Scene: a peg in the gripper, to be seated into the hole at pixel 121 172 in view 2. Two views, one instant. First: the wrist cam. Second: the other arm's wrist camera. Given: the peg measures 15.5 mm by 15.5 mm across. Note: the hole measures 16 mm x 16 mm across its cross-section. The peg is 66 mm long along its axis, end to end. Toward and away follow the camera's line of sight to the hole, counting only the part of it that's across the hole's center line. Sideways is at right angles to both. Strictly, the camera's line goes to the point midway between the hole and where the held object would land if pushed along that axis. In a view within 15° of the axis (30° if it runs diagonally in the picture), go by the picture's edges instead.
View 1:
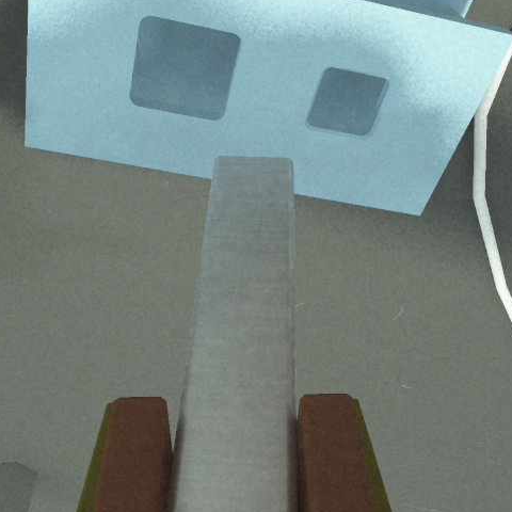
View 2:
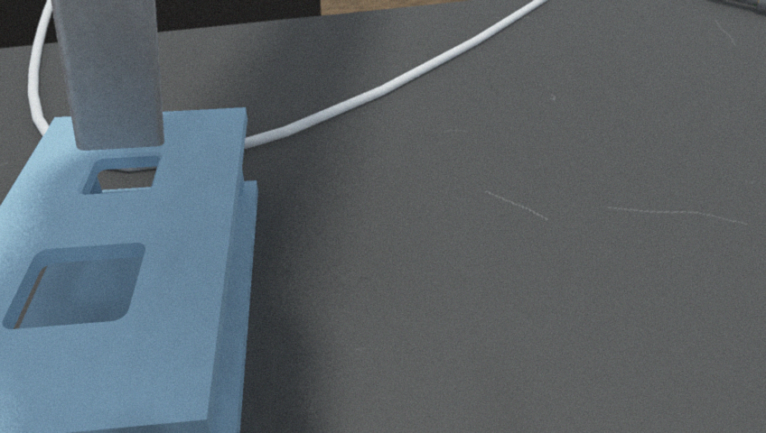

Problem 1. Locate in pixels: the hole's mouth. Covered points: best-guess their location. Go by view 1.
(348, 104)
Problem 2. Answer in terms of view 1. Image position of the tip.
(253, 184)
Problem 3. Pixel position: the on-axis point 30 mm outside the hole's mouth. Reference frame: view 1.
(376, 181)
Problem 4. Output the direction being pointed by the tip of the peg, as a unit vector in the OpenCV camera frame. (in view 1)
[0.06, -0.67, 0.74]
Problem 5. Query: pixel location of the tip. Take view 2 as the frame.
(119, 126)
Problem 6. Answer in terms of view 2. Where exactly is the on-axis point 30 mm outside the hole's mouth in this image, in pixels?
(85, 55)
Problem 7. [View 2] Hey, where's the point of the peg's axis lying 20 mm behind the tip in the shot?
(108, 28)
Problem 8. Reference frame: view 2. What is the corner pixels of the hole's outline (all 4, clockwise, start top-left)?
(95, 156), (160, 152), (149, 188), (78, 193)
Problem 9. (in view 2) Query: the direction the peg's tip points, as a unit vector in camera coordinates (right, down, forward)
[-0.16, 0.76, 0.63]
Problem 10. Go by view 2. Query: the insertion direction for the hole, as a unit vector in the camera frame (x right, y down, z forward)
[0.00, 0.79, 0.61]
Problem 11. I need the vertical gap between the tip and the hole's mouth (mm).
24.2 mm
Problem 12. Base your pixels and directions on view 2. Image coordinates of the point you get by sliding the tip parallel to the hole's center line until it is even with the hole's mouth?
(148, 223)
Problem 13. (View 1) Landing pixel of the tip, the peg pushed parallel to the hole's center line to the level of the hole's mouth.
(250, 123)
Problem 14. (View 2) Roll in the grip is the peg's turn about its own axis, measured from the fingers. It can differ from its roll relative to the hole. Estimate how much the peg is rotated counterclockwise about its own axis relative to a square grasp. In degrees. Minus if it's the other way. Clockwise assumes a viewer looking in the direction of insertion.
+1
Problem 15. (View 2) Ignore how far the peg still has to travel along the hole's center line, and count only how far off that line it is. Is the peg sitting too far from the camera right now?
No
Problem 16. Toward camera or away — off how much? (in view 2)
23.4 mm toward the camera.
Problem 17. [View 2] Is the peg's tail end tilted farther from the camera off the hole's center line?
No
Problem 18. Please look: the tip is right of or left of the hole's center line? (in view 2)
Right
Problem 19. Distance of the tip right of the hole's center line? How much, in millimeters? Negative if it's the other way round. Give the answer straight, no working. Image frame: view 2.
+2.4
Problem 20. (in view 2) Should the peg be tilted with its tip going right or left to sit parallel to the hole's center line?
Right
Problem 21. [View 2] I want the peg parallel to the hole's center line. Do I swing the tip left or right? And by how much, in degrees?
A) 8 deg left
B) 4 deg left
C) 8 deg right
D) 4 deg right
C
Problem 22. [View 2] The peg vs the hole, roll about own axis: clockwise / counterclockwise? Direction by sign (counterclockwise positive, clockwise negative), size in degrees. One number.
+14
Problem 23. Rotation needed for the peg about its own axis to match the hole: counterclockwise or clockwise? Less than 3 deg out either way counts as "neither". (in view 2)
Clockwise
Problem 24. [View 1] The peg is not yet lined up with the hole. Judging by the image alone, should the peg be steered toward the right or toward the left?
Toward the right
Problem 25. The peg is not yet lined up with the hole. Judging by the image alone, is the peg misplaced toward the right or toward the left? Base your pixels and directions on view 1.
Toward the left
